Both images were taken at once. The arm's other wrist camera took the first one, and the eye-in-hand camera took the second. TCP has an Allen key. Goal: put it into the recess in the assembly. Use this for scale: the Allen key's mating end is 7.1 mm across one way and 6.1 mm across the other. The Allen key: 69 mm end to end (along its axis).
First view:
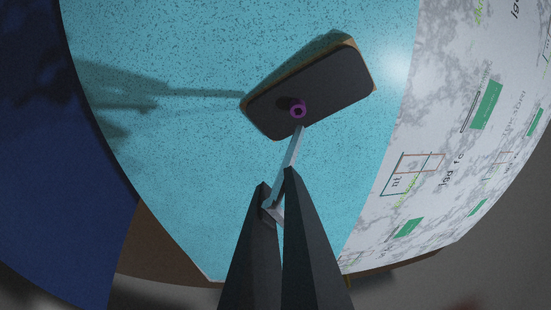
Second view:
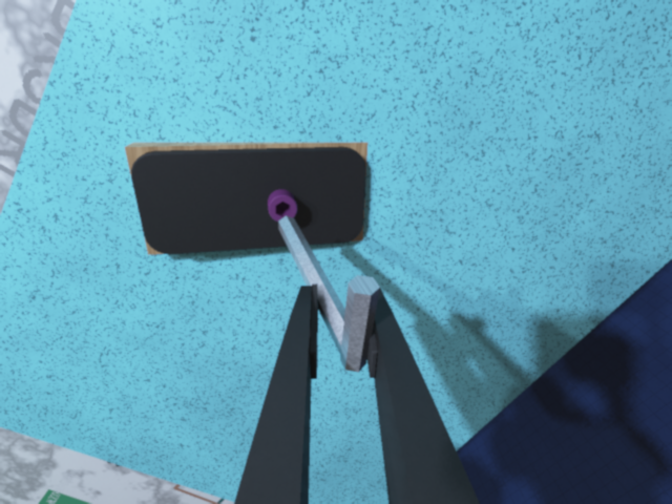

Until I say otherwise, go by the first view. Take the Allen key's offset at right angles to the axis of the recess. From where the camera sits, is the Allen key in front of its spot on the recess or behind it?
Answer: behind
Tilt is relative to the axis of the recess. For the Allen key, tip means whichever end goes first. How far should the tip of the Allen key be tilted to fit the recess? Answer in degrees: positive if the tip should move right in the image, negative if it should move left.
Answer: -14°
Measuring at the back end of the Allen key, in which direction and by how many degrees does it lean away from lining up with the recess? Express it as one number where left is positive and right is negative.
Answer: +14°
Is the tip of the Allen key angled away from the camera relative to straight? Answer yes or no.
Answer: yes
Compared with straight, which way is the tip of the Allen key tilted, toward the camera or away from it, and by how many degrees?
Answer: Away from the camera, 5°
